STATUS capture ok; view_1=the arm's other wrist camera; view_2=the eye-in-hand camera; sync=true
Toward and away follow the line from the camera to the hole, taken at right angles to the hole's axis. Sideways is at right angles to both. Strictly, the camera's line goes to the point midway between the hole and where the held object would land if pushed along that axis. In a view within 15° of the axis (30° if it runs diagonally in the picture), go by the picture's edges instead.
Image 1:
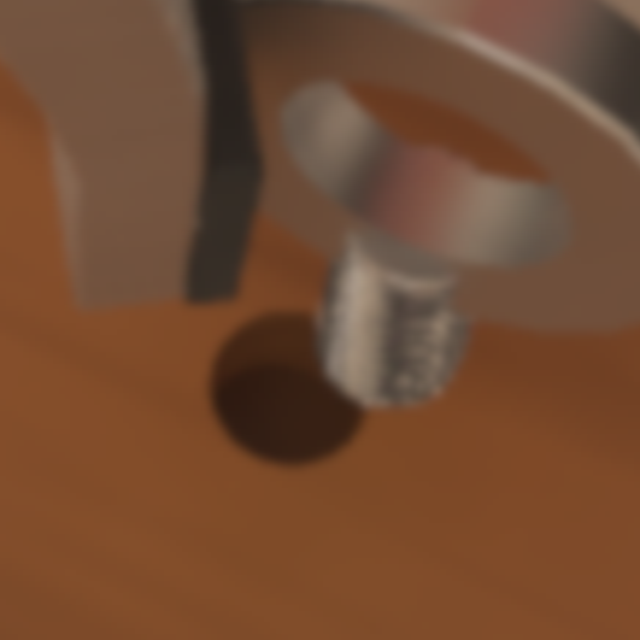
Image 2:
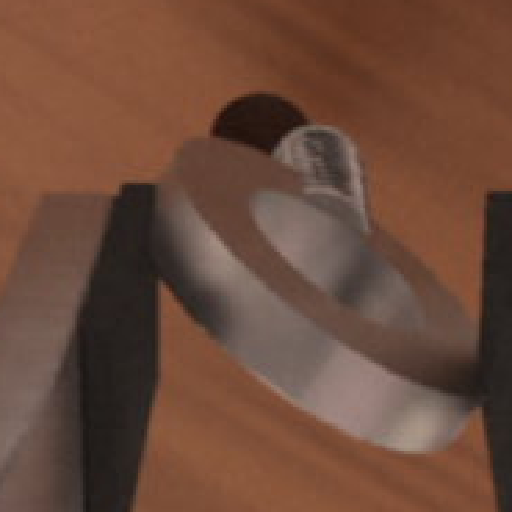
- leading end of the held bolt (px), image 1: [388, 342]
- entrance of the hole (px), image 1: [289, 387]
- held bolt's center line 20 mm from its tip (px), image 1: [432, 176]
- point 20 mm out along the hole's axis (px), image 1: [323, 279]
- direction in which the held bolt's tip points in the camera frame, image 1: [0.03, 0.42, 0.91]
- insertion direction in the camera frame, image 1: [0.02, 0.31, 0.95]
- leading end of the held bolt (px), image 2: [316, 168]
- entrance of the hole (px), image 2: [261, 140]
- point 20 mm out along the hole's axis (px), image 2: [248, 253]
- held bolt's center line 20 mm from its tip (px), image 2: [317, 261]
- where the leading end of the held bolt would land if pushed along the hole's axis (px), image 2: [317, 139]
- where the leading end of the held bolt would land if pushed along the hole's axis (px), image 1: [376, 372]
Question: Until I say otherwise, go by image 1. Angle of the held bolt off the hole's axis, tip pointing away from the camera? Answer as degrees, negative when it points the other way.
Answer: -6.4
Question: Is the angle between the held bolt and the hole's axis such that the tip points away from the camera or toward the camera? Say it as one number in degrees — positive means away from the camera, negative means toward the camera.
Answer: -6.4
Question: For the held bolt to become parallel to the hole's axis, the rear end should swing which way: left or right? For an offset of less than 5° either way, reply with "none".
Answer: none
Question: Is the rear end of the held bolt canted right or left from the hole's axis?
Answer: left
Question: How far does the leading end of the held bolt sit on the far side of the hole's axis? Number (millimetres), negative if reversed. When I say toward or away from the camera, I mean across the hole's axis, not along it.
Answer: 2.6
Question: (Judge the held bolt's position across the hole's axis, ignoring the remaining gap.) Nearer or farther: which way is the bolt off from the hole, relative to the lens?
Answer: Farther
